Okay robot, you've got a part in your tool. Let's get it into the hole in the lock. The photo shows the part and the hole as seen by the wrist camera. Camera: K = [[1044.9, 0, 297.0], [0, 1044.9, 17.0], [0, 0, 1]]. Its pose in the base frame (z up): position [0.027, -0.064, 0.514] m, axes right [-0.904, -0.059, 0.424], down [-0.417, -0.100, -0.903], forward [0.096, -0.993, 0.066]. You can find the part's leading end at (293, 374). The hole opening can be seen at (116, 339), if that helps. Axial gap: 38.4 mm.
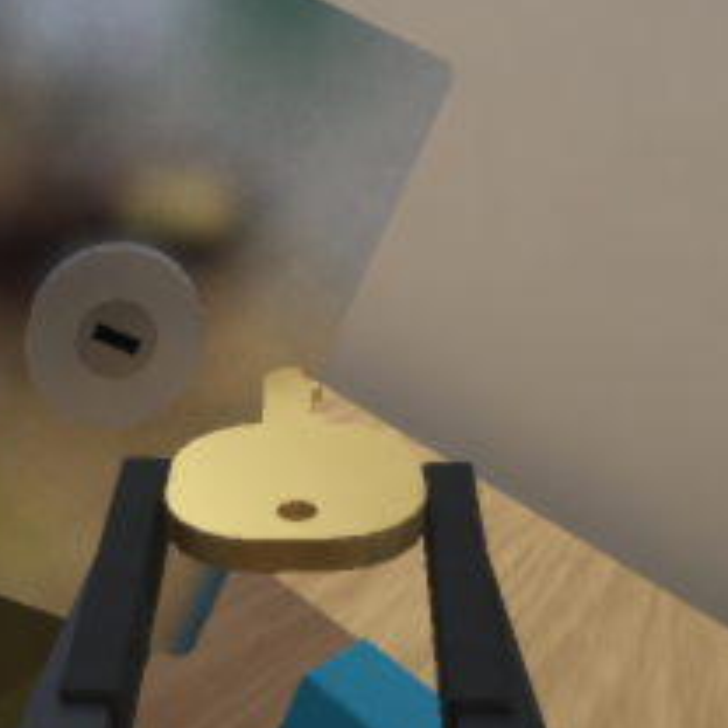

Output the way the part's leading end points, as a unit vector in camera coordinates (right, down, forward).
[-0.01, -0.02, 1.00]
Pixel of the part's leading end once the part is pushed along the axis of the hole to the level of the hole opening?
(251, 294)
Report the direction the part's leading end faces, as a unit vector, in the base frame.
[0.11, -0.99, 0.07]
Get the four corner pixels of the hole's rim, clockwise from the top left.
(98, 322), (142, 340), (135, 356), (90, 338)
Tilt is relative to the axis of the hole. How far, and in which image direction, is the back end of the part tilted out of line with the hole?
10° to the left
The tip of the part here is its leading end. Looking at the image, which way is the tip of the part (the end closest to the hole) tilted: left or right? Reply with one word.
right
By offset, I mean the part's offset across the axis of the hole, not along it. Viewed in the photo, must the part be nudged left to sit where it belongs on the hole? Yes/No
Yes
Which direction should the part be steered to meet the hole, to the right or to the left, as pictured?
It should be steered to the left.
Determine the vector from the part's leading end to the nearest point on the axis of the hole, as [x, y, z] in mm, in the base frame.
[17.0, 4.8, -15.3]
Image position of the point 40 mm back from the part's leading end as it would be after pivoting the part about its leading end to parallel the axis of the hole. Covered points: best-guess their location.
(369, 521)
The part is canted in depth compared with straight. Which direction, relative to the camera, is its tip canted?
Away from the camera
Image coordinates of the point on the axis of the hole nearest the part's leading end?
(122, 434)
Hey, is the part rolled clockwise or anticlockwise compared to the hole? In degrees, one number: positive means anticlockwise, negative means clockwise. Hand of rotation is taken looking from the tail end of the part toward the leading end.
26
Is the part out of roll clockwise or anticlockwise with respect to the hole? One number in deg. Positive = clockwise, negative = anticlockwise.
-26
